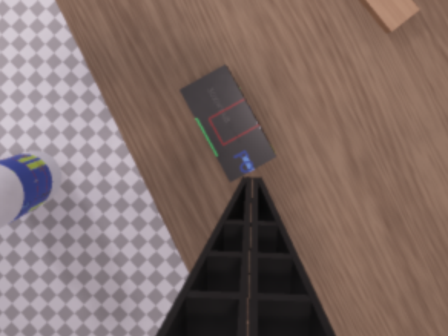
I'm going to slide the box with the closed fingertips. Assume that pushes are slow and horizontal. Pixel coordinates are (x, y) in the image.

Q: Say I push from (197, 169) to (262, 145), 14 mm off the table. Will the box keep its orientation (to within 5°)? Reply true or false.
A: false
